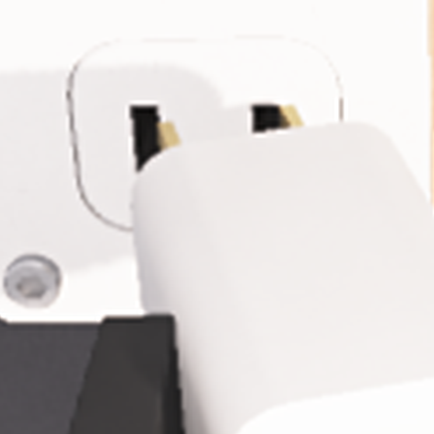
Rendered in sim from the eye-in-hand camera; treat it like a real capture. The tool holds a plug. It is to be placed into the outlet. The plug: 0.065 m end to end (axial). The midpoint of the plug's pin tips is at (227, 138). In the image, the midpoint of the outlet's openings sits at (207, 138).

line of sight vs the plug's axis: 29 deg
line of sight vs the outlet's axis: 28 deg
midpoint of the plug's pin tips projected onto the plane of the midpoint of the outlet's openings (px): (230, 121)
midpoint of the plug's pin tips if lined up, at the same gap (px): (204, 155)
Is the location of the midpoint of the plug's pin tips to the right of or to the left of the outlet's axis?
right
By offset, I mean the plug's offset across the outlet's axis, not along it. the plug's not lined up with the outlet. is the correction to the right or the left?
to the left
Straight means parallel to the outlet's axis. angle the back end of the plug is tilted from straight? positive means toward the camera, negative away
+3°
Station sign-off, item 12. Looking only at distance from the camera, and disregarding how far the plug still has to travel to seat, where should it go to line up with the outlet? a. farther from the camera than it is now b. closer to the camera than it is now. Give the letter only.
a
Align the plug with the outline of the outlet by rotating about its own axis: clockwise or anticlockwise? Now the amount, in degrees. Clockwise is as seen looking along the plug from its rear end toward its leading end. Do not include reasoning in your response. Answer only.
0 deg
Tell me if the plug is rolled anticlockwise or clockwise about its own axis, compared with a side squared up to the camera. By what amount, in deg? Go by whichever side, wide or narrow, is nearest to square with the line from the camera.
18 deg clockwise
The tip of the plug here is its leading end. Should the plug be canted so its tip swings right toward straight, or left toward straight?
Right
